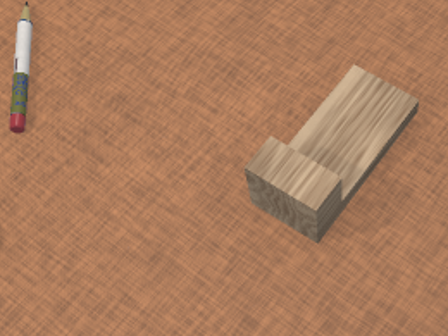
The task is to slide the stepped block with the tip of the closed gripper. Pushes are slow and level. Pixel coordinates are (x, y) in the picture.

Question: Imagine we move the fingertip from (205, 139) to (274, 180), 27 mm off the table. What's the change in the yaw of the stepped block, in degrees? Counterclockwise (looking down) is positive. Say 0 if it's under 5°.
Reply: 18
